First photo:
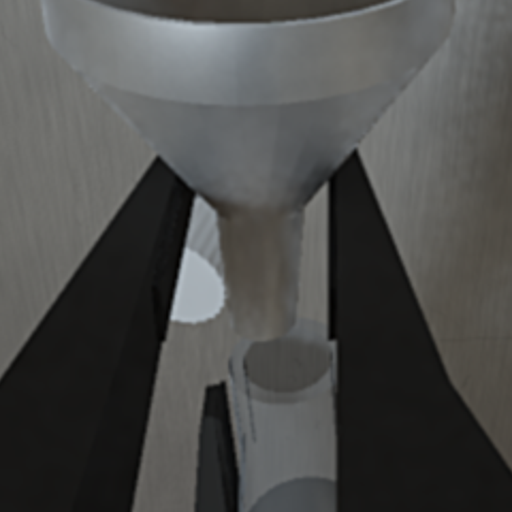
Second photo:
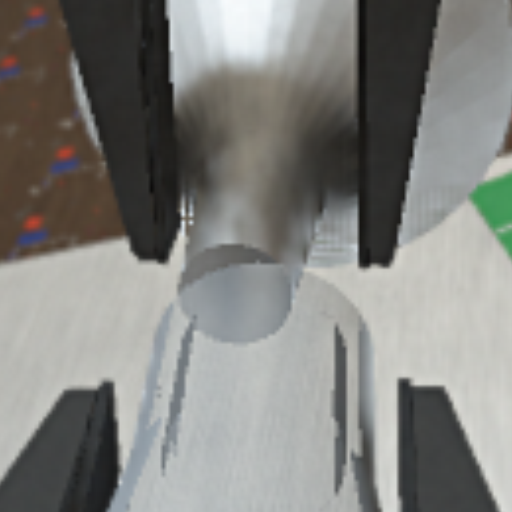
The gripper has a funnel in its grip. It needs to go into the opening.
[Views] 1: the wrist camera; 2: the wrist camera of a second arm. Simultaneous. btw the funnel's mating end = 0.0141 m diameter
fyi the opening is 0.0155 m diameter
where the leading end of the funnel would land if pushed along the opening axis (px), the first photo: [268, 364]
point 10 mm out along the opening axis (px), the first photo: [283, 314]
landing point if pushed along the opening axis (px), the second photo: [227, 351]
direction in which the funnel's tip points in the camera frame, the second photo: [-0.02, 0.46, -0.89]
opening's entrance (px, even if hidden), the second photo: [263, 360]
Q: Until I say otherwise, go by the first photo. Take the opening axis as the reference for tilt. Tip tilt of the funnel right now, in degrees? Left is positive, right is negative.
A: +3.7°
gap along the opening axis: 11 mm
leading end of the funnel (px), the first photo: [263, 317]
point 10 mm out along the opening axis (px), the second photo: [268, 307]
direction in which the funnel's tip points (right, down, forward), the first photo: [-0.03, 0.88, 0.47]
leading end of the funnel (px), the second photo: [235, 294]
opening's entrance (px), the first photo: [288, 358]
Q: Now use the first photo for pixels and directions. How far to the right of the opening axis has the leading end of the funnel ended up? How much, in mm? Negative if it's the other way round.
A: -3
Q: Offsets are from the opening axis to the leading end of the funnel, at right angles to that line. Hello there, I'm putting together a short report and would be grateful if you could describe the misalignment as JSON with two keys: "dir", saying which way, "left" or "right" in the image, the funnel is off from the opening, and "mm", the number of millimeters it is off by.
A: {"dir": "left", "mm": 3}
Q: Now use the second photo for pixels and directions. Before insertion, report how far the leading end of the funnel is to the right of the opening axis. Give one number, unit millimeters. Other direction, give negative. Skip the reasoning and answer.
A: -3
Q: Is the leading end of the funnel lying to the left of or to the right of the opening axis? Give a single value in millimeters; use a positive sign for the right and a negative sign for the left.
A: -3
